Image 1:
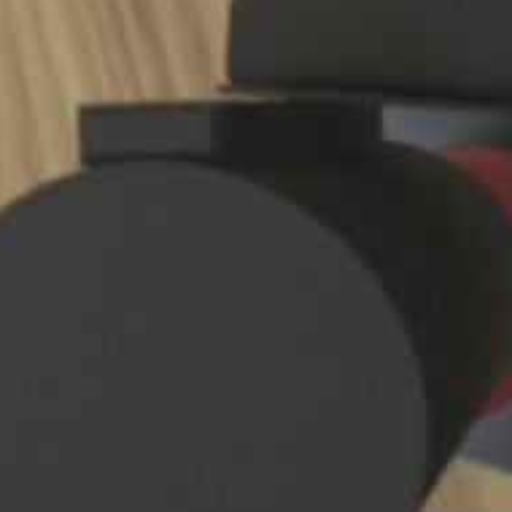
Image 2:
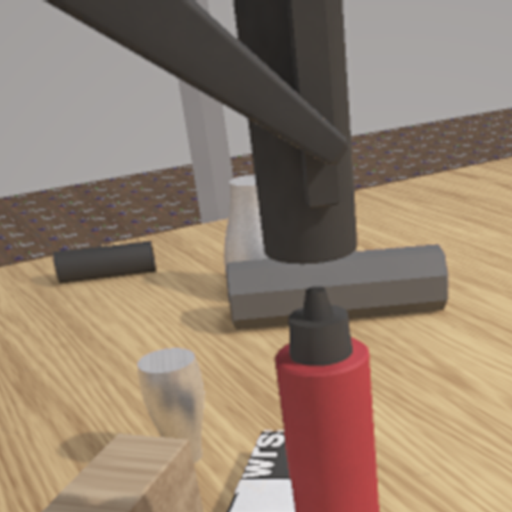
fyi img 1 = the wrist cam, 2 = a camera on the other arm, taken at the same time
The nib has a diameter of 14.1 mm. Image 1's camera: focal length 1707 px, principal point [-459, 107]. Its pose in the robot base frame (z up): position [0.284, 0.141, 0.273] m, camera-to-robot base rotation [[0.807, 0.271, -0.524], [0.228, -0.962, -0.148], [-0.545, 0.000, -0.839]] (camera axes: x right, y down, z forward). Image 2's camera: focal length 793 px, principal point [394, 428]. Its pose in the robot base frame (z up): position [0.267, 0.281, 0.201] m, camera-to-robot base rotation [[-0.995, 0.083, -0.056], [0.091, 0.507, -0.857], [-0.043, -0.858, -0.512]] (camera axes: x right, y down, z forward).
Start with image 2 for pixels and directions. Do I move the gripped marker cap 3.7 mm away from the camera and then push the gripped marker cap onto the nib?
Yes. It's already straight, so go ahead.
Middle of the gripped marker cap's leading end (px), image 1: [365, 282]
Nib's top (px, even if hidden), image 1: [370, 319]
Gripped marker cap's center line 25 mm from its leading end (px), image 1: [295, 323]
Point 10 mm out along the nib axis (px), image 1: [349, 335]
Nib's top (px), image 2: [315, 289]
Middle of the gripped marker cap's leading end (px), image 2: [311, 249]
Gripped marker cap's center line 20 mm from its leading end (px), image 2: [301, 144]
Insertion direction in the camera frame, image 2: [0.04, 0.86, 0.51]
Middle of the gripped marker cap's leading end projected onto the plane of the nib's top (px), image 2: [315, 295]
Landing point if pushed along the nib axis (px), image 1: [385, 269]
